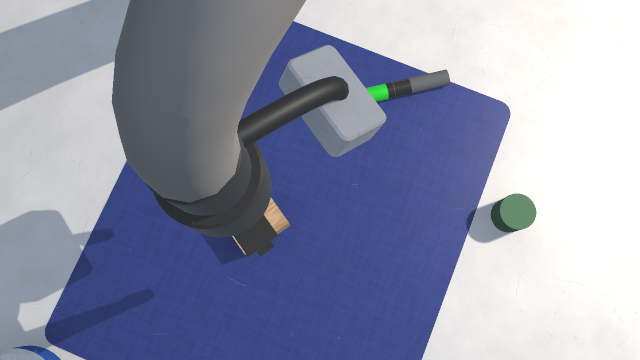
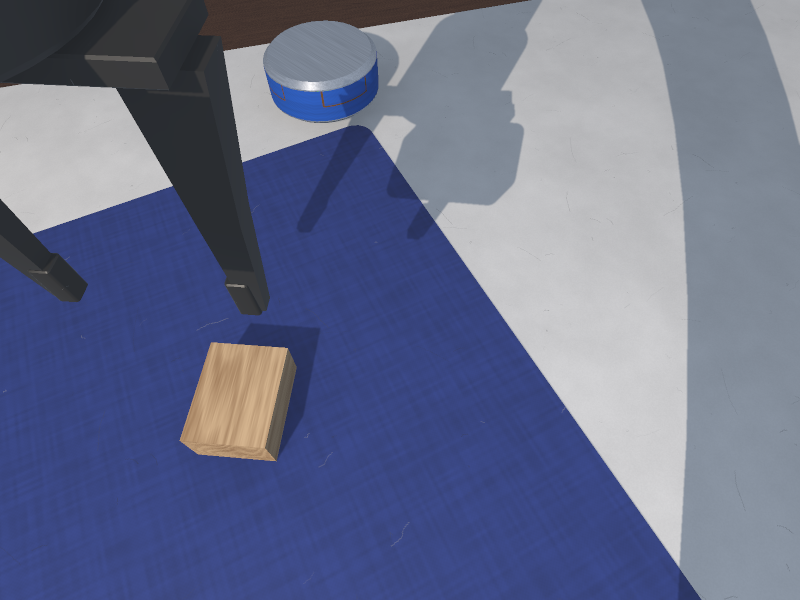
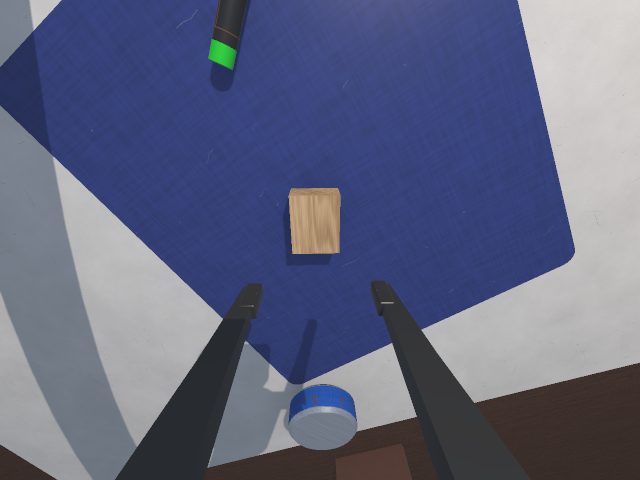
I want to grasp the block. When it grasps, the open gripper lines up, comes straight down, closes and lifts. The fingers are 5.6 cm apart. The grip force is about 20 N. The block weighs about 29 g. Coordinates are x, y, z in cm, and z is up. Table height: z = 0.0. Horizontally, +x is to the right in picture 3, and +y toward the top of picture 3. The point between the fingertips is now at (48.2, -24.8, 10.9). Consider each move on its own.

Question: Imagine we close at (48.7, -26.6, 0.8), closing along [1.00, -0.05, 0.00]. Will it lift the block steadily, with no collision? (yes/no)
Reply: yes

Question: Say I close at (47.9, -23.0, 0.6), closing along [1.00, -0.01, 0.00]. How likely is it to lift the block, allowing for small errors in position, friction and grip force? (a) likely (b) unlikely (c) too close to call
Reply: a

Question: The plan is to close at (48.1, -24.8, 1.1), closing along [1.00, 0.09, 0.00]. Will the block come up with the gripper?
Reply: Yes.

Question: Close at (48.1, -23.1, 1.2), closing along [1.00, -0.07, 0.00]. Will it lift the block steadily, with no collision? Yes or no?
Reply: Yes

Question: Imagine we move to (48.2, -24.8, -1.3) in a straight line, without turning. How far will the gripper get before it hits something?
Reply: About 11.0 cm

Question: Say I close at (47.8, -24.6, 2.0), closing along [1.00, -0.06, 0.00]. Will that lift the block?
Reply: Yes

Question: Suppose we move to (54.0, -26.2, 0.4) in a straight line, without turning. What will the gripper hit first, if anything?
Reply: The block

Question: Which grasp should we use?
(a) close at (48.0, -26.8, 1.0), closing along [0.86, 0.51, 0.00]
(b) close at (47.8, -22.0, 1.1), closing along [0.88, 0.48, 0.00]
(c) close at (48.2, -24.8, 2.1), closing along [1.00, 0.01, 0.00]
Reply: (c)
